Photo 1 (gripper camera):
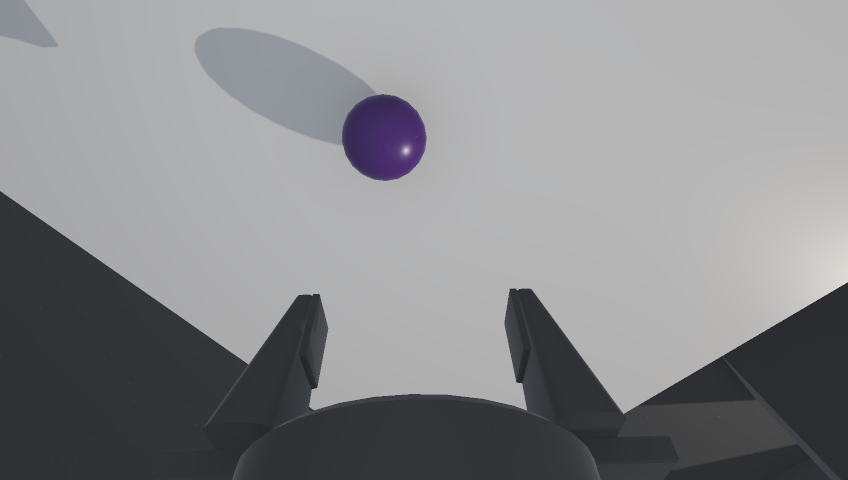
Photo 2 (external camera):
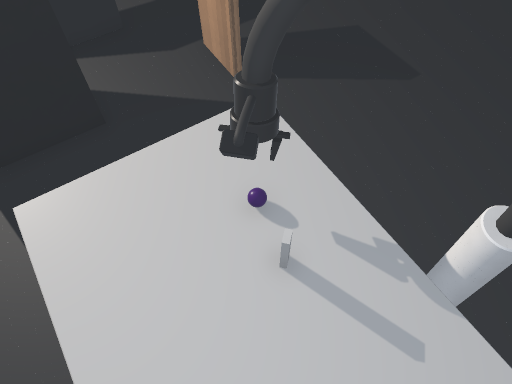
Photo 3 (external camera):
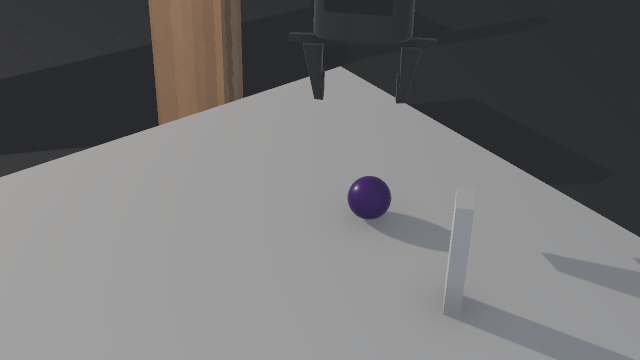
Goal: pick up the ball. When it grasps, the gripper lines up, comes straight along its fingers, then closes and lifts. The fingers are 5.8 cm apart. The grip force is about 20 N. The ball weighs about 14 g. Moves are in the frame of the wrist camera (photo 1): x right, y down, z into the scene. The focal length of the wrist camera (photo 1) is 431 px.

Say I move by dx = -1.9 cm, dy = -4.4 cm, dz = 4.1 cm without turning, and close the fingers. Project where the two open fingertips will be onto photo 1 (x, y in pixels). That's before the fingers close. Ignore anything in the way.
(302, 189) and (442, 185)

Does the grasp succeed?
No.

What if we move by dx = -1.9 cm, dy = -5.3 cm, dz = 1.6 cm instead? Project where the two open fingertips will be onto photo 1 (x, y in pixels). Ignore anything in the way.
(282, 154) and (445, 149)

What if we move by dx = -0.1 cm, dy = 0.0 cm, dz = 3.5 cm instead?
(342, 296) and (487, 292)
